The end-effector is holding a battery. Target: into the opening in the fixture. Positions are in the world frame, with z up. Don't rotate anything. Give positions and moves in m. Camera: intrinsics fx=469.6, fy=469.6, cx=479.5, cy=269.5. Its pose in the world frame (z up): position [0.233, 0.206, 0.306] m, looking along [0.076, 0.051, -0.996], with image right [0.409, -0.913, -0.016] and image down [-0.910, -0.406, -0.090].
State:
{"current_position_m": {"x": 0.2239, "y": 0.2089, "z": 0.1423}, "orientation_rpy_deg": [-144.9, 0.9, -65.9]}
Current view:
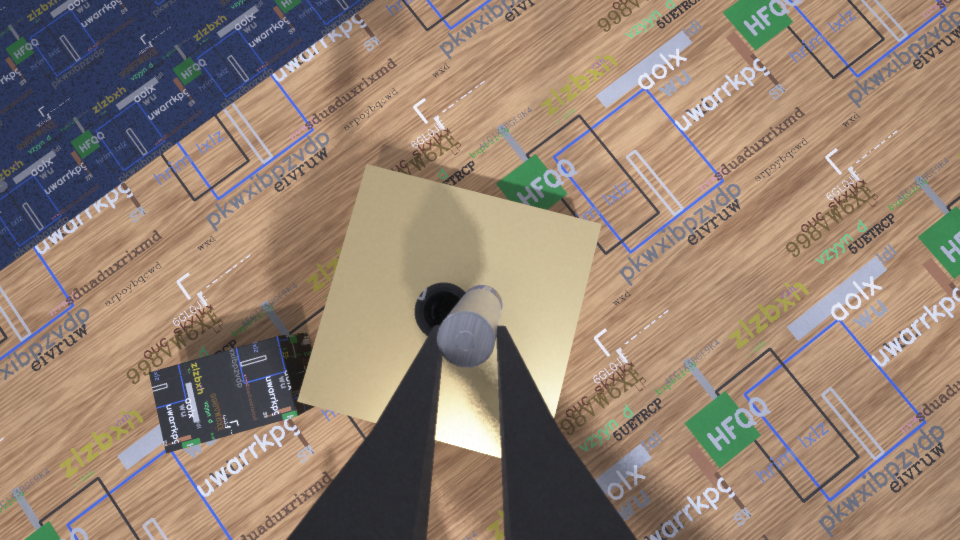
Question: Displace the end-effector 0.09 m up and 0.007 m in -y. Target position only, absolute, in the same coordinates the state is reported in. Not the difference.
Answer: {"x": 0.2239, "y": 0.2019, "z": 0.2323}
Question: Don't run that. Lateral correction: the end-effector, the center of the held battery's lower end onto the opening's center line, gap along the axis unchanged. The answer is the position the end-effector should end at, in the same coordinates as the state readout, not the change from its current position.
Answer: {"x": 0.2140, "y": 0.2239, "z": 0.1423}
